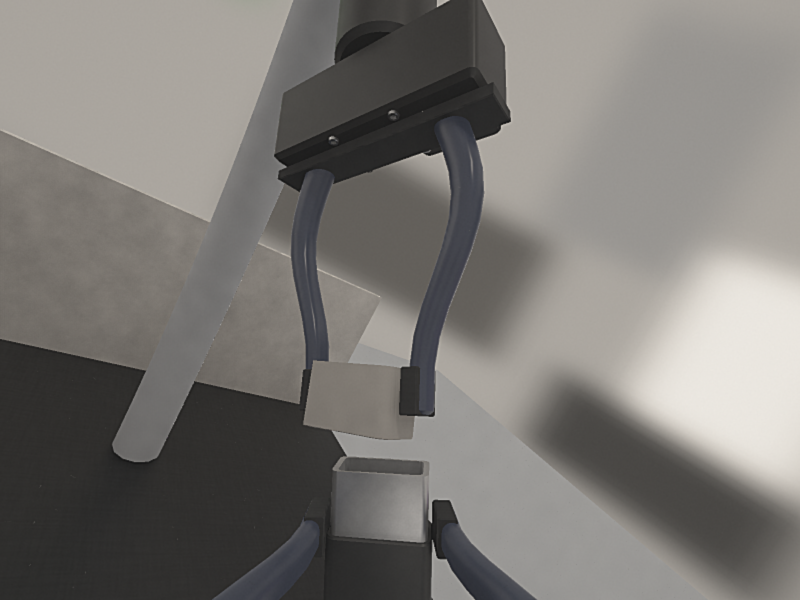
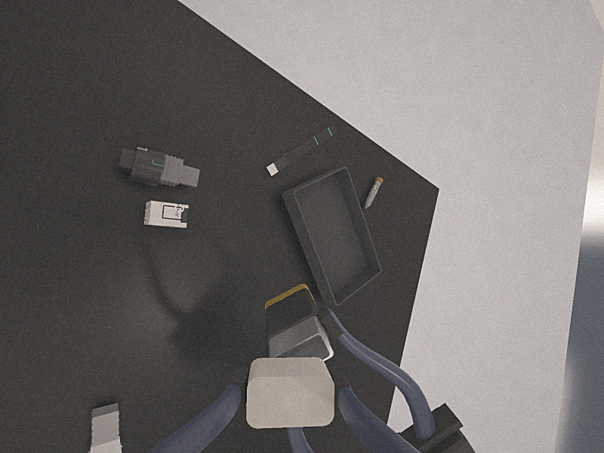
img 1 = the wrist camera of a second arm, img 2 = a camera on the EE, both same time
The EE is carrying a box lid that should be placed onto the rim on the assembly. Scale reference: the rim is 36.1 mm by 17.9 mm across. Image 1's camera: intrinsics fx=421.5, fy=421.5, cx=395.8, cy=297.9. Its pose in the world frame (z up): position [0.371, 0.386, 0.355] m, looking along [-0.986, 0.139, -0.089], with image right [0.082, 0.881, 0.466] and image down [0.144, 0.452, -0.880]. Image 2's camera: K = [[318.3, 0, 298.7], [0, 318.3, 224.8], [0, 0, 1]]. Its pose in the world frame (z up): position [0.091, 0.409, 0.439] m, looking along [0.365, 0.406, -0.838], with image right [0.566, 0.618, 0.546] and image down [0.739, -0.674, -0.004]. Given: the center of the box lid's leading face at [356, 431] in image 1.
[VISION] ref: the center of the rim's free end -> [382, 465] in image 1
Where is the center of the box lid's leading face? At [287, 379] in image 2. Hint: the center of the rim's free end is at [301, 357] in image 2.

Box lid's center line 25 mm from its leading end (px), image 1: [365, 367]
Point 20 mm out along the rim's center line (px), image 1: [383, 413]
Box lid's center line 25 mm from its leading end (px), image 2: [291, 401]
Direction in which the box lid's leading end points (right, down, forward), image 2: [-0.10, 0.06, 0.99]
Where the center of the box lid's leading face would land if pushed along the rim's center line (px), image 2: [286, 366]
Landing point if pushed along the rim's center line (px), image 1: [355, 464]
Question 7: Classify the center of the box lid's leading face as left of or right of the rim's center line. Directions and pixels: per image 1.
Left
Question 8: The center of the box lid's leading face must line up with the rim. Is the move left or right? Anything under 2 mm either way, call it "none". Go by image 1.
Right
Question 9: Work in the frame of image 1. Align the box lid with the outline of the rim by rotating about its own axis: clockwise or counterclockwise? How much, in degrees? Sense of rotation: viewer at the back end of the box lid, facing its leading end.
Counterclockwise, 29°
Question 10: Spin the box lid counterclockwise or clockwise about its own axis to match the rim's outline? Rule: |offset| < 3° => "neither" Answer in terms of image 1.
Counterclockwise
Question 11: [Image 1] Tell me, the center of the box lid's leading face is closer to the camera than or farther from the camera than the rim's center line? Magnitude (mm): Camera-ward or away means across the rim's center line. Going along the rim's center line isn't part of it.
Farther, 1 mm
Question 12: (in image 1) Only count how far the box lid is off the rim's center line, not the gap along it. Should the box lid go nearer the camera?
Yes
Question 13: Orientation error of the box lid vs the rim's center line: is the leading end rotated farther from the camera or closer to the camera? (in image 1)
Closer
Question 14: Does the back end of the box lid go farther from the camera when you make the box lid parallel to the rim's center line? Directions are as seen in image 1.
No
